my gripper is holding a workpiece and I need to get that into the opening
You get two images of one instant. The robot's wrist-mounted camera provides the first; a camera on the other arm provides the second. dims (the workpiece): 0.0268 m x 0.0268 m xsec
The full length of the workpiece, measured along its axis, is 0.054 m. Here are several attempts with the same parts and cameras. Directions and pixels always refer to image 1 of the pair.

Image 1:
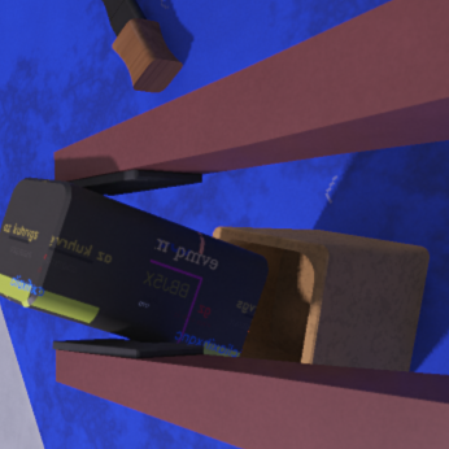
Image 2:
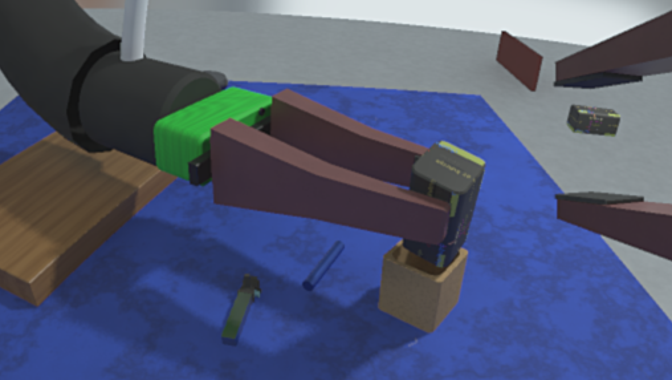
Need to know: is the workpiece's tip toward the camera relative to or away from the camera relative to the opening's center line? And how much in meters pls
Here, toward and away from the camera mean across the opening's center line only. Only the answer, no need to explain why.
Away, 0.003 m

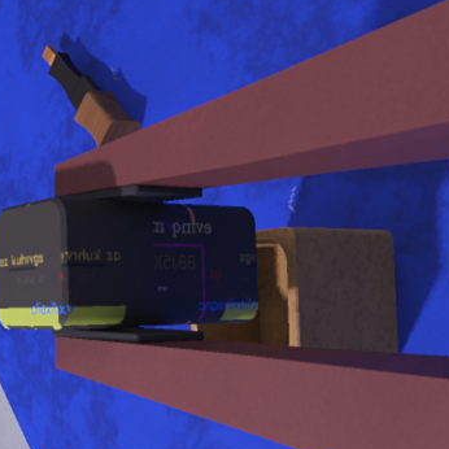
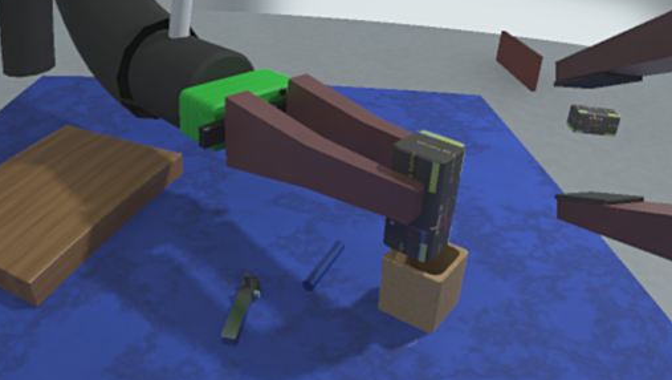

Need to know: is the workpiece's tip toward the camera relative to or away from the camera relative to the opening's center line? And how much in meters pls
Toward, 0.003 m

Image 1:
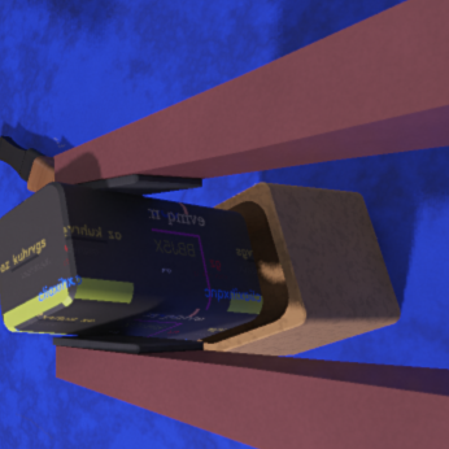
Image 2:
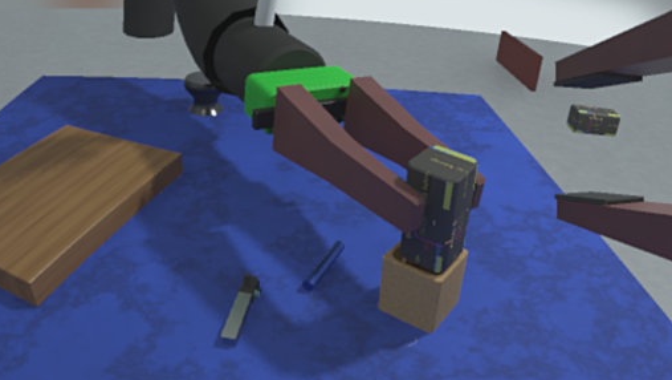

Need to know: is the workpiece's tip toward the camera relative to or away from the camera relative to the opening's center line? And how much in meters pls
Away, 0.003 m

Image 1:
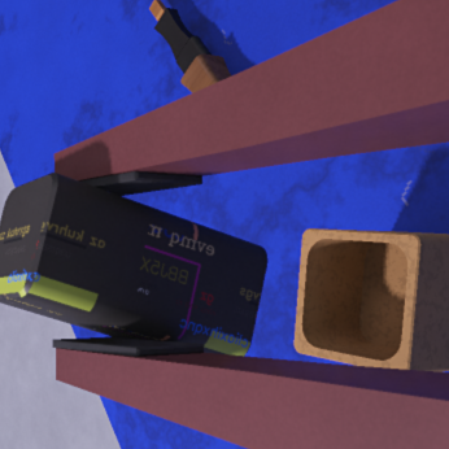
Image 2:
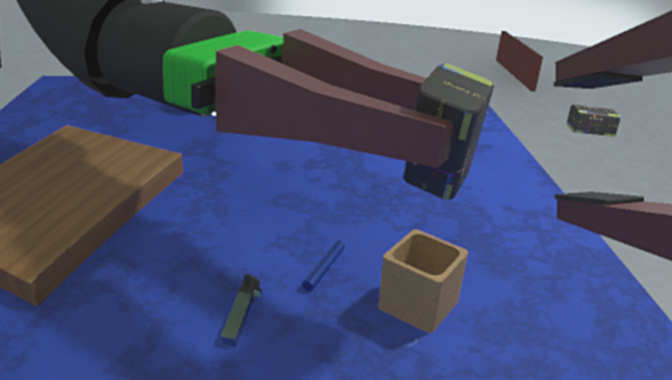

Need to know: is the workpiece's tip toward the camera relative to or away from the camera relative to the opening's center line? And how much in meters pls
Toward, 0.002 m
